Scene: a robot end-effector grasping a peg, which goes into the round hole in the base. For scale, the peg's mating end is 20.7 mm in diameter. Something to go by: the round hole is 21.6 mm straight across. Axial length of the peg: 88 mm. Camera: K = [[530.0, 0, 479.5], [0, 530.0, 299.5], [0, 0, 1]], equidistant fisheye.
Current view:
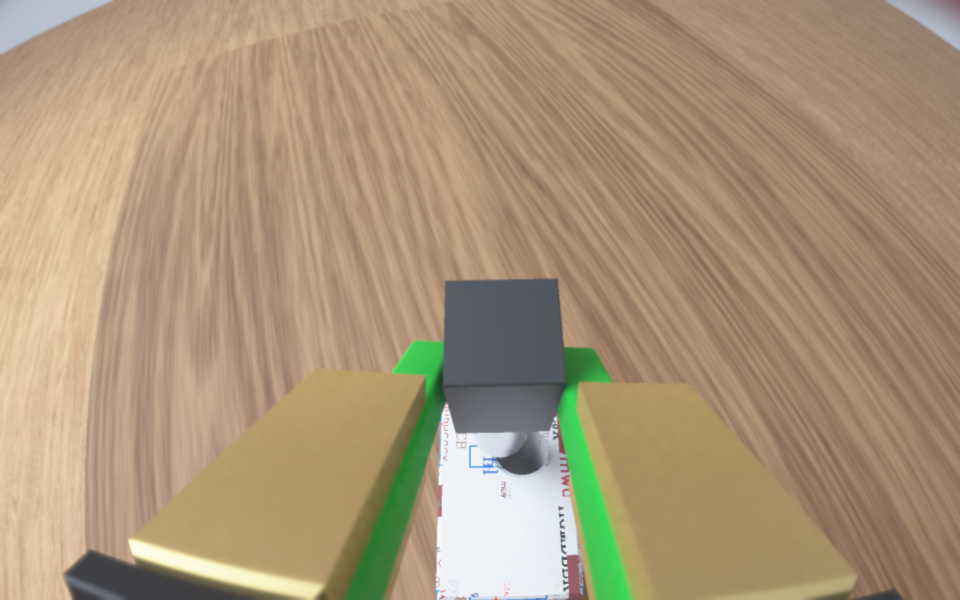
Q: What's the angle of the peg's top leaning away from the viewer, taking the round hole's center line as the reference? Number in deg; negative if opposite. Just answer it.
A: -9
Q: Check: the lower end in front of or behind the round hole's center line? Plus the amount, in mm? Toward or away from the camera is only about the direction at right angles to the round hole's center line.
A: 0 mm
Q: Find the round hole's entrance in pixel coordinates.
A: (522, 448)
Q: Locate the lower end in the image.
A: (500, 431)
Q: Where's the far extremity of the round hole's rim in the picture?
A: (524, 424)
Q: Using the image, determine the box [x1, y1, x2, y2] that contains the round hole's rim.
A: [495, 424, 549, 473]
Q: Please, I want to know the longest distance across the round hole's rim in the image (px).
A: 54
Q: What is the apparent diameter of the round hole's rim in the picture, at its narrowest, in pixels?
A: 49
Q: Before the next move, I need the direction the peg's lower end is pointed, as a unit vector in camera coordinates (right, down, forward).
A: [0.03, 0.48, 0.87]
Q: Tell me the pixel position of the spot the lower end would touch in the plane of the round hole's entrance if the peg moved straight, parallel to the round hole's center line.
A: (499, 445)
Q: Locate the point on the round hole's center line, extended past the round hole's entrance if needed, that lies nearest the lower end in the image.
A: (524, 434)
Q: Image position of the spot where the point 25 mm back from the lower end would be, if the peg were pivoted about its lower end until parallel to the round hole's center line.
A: (501, 401)
